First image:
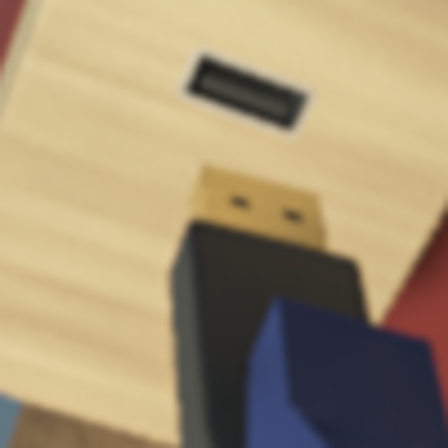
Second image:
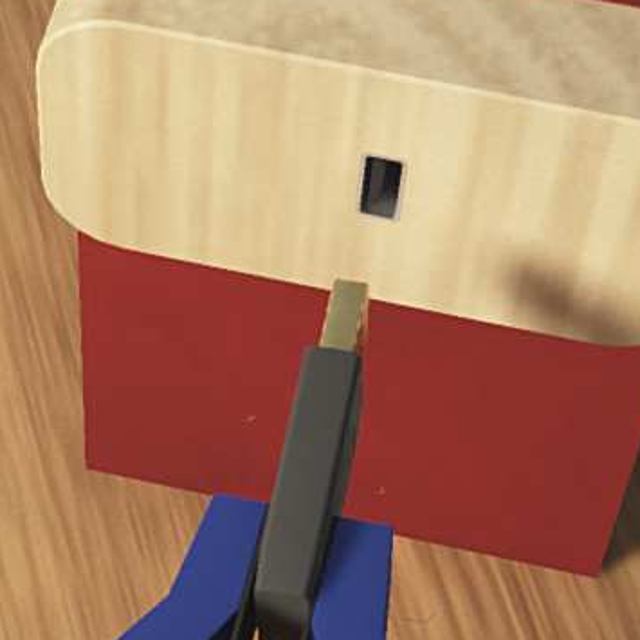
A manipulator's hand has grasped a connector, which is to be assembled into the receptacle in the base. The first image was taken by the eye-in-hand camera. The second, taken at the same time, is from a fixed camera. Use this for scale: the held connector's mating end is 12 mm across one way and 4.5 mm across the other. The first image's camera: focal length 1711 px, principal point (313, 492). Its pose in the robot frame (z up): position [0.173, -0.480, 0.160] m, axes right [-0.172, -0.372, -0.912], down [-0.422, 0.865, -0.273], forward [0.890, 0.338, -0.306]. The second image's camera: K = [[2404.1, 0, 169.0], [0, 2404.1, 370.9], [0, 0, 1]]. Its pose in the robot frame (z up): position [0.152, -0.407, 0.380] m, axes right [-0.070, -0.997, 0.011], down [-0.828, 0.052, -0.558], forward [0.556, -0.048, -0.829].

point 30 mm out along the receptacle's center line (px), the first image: (254, 253)
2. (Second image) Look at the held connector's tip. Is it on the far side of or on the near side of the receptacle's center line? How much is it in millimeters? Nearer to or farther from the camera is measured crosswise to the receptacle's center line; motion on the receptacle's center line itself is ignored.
far side, 0.3 mm
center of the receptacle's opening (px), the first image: (247, 93)
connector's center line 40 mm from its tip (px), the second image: (293, 571)
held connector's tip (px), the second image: (351, 305)
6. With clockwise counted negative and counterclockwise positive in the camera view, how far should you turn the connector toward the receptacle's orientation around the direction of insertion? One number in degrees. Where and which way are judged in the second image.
-3.9°
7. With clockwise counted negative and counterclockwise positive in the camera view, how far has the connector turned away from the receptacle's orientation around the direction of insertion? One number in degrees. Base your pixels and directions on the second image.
+3.9°
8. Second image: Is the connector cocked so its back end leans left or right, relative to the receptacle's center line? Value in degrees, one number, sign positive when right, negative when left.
1.4
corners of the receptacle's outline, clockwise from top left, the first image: (200, 52), (311, 94), (292, 133), (182, 93)
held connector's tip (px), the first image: (254, 196)
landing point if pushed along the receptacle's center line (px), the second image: (380, 188)
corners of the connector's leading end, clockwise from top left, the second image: (334, 276), (368, 281), (368, 332), (335, 327)
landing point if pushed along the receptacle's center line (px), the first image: (249, 94)
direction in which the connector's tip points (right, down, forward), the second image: [0.22, -0.83, 0.51]
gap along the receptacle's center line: 20.0 mm
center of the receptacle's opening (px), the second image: (380, 187)
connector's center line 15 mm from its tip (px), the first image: (266, 285)
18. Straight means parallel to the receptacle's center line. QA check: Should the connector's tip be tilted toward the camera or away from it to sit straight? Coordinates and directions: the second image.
The tip should be tilted 2.5° away from the camera.
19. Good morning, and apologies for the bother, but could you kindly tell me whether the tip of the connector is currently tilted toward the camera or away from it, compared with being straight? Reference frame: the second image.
Toward
